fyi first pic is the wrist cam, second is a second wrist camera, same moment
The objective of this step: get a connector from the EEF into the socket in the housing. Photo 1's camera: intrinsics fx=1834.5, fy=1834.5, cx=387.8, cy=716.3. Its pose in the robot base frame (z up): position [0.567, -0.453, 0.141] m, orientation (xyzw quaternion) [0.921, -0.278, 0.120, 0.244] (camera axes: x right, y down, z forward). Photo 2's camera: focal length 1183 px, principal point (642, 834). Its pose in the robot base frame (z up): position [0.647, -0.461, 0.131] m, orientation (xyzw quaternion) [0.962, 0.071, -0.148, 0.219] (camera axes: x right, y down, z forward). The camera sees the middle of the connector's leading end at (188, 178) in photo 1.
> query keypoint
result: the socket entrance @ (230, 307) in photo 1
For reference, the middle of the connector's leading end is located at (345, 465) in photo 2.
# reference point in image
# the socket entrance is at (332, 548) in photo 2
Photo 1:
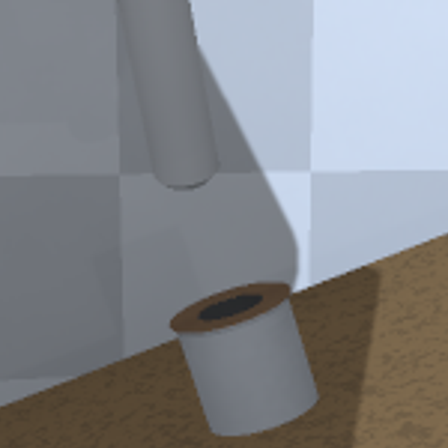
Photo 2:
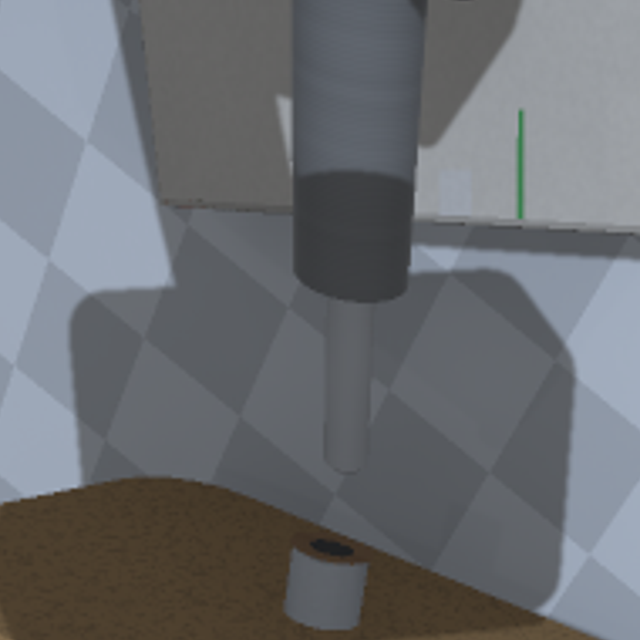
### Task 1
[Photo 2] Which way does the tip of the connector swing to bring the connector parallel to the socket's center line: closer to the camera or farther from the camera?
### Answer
closer
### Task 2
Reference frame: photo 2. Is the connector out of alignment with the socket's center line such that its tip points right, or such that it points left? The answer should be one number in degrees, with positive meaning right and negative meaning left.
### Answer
6.0
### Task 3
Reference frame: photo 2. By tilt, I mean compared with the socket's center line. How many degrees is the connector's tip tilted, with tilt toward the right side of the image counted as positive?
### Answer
6.0°
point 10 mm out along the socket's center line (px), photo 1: (178, 148)
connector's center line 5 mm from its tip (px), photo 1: (172, 100)
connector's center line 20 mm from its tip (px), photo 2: (352, 250)
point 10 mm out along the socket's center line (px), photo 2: (348, 446)
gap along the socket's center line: 8 mm
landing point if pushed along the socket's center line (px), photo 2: (332, 548)
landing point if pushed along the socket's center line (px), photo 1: (229, 307)
